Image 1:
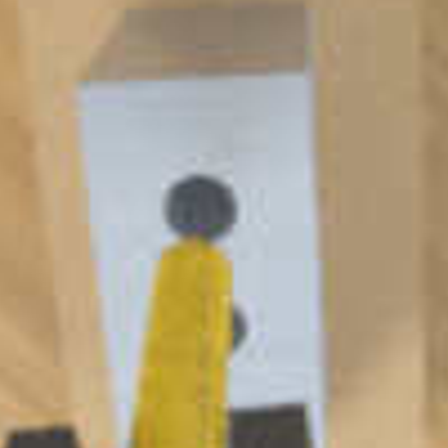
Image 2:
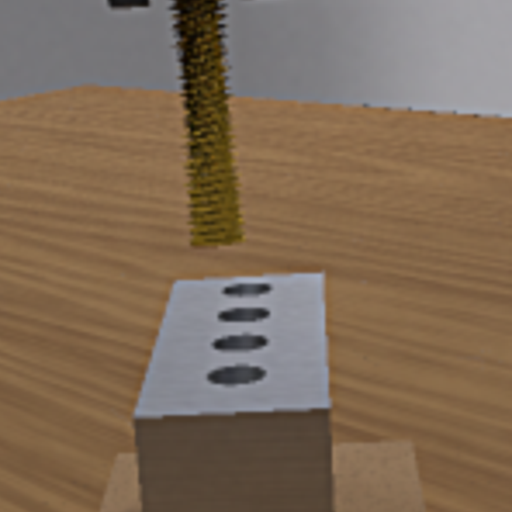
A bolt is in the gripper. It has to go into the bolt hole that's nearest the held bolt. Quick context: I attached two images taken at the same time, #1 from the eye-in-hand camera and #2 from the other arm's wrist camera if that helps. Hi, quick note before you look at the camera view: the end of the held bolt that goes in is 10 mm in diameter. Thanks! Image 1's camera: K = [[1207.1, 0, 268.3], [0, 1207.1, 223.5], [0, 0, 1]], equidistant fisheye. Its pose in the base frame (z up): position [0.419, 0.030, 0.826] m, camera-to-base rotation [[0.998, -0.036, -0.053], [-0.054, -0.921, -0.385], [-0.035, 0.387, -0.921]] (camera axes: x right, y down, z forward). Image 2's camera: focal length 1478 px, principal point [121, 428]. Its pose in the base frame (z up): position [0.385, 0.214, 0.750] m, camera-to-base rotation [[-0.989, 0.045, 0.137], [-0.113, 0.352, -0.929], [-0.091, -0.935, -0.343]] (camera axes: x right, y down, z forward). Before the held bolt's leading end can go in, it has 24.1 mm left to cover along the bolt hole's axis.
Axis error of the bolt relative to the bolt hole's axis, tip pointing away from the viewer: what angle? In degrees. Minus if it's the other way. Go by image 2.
-7
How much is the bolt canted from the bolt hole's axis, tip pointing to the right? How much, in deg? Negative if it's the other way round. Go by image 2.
1
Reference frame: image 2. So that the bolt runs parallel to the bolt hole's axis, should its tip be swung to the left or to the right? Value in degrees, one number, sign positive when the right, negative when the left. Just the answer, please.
-1
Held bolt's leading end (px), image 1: [193, 271]
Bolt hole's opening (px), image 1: [200, 209]
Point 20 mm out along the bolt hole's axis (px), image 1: [186, 269]
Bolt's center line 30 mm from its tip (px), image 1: [178, 426]
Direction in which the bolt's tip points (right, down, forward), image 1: [0.00, -0.50, 0.87]
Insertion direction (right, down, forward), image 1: [0.03, -0.39, 0.92]
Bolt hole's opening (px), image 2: [236, 375]
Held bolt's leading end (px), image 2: [218, 243]
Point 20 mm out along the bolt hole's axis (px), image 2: [228, 264]
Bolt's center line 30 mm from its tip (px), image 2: [202, 62]
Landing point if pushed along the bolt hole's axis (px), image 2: [227, 378]
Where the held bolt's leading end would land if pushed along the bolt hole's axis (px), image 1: [209, 199]
